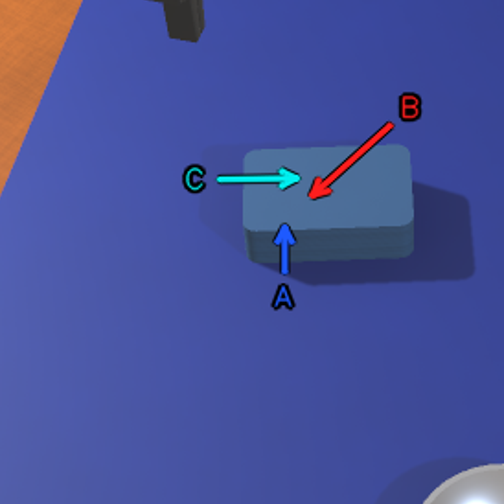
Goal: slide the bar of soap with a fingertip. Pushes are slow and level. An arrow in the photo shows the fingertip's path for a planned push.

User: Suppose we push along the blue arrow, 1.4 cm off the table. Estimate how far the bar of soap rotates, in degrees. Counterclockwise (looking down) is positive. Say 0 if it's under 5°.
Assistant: -17
